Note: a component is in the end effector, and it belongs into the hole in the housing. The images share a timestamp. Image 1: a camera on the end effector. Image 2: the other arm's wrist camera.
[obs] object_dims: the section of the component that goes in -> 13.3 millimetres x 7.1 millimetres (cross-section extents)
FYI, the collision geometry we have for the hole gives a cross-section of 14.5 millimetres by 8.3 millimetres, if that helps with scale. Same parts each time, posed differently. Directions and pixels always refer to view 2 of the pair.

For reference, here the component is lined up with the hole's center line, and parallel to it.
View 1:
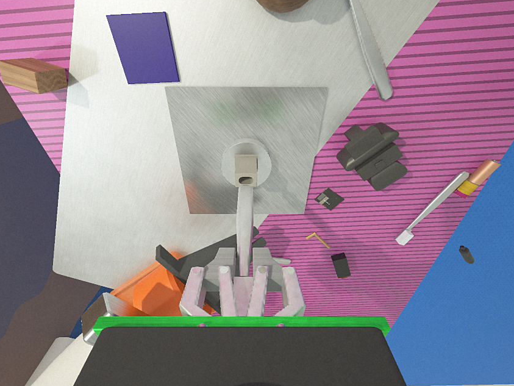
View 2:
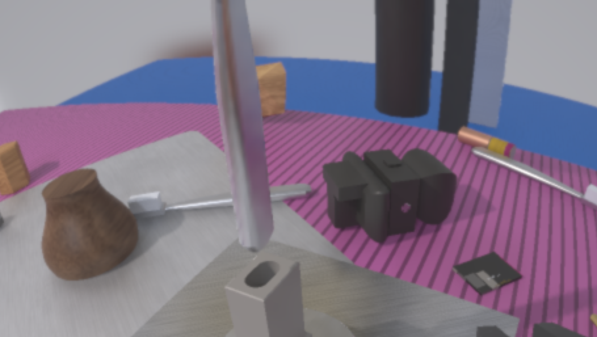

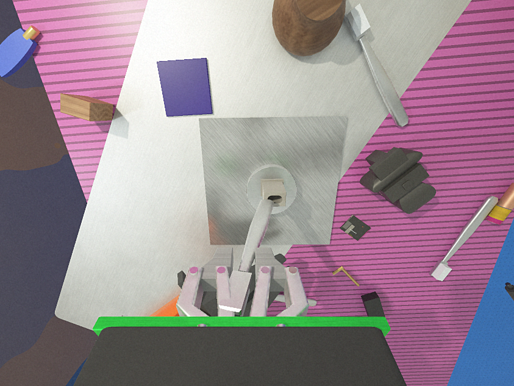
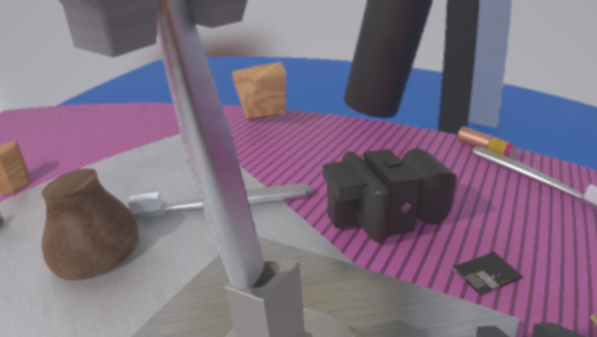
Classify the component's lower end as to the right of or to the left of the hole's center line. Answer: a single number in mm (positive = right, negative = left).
-4.2
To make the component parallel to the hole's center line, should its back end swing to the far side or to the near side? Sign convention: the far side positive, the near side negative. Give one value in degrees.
+11.0
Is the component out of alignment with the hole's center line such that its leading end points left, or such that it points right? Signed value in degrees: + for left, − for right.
-4.8
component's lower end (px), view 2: (250, 280)
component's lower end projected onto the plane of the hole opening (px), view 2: (251, 287)
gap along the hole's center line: 3.1 mm

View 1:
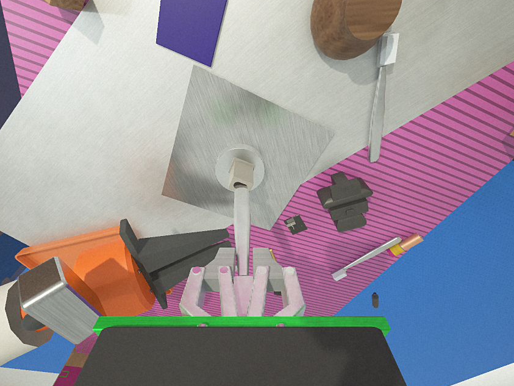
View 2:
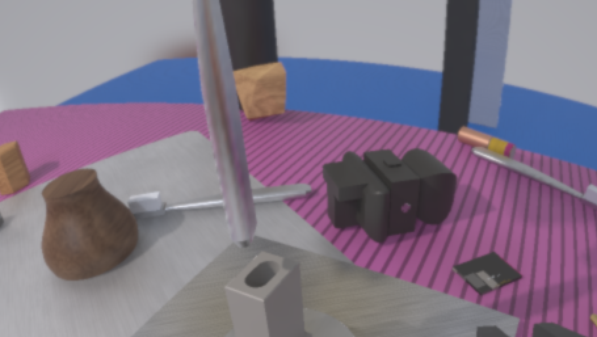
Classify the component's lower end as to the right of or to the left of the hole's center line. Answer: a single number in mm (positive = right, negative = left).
-3.7
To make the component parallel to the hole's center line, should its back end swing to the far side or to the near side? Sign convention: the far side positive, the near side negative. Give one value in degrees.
-2.7
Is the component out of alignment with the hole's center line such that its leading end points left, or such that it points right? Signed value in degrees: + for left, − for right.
-1.3
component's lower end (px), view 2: (245, 240)
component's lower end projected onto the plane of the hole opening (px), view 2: (250, 270)
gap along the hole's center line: 12.1 mm
